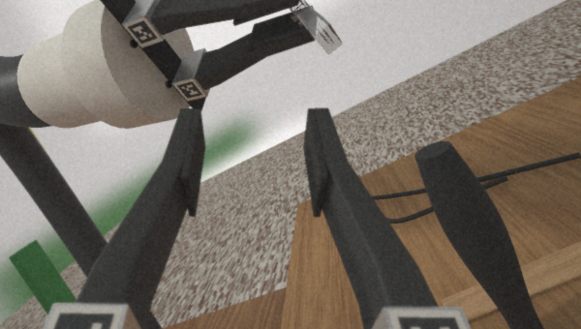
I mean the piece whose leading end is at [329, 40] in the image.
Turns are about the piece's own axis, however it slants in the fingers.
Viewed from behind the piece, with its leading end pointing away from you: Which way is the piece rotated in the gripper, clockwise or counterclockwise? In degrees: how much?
clockwise, 10°

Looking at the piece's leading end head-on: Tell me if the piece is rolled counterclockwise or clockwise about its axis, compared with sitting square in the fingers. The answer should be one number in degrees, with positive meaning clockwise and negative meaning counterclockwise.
-10

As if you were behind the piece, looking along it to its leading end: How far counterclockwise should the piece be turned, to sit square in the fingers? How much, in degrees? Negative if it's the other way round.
10

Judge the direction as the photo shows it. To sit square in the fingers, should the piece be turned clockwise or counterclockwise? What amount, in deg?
clockwise, 10°
